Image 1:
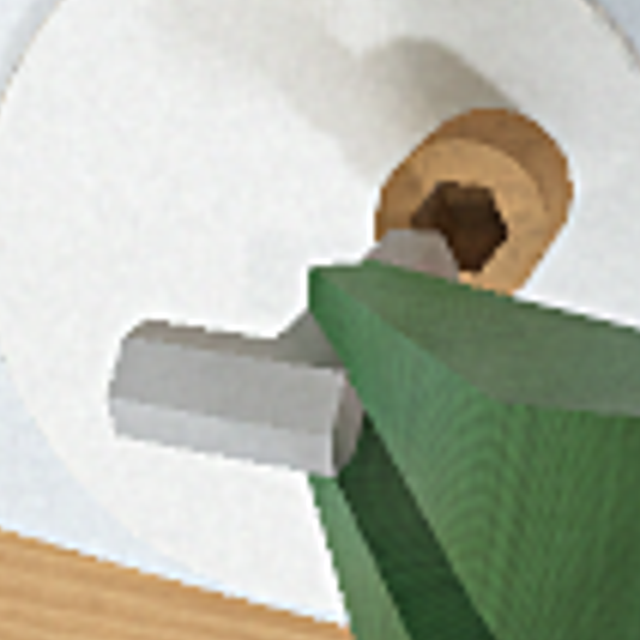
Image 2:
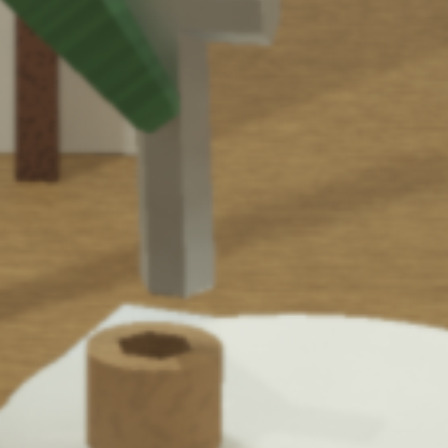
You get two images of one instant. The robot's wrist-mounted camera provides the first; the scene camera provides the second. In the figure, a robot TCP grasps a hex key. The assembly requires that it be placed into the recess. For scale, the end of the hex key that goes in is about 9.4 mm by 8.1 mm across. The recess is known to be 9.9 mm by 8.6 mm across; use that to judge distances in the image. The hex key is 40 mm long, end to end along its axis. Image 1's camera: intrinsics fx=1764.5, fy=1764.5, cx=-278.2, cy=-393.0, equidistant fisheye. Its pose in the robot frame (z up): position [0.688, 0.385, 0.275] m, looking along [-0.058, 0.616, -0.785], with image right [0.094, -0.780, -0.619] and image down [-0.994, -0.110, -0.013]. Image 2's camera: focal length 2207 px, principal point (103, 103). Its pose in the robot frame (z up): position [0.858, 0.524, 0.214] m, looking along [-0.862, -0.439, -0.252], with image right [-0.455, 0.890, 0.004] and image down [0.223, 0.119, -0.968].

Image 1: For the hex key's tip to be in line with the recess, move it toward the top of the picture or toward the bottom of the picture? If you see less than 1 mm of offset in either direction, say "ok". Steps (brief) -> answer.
Tip at (414, 272), recess at (459, 227)
Gap along the axis ≈ 7.0 mm
Pushed straight in, it lands at (435, 248)
Its miss has a component of 24.5 px toward the bottom of the picture
Scale that way ≈ 10.13 px/mm
Offset = 24.5 / 10.13 = 2.4 mm
So: Up
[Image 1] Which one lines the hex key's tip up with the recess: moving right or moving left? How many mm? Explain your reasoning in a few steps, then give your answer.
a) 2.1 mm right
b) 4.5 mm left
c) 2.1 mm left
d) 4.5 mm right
Tip at (414, 272), recess at (459, 227)
Gap along the axis ≈ 7.0 mm
Pushed straight in, it lands at (435, 248)
Its miss has a component of 21.4 px left
Scale that way ≈ 10.26 px/mm
Offset = 21.4 / 10.26 = 2.1 mm
So: a
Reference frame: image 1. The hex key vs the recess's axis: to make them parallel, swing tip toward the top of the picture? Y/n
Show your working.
Tip at (414, 272)
30 mm back along its center line: (312, 380)
If it were straight, that would be at (299, 397)
The difference has a component of 19.3 px toward the top of the picture
At about 12.02 px/mm, that's 19.3 / 12.02 = 1.6 mm
Its back end leans asin(1.6 / 30) = 3° that way, so its tip points toward the bottom of the picture
So: Yes
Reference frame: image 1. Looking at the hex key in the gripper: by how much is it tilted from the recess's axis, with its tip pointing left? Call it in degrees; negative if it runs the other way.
2
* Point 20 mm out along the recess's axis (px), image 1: (396, 298)
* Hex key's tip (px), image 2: (177, 286)
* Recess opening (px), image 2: (154, 345)
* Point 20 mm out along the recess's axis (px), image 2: (156, 186)
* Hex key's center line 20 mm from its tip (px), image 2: (172, 128)
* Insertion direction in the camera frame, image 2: [0.00, 0.97, 0.25]
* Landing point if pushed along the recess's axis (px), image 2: (177, 340)
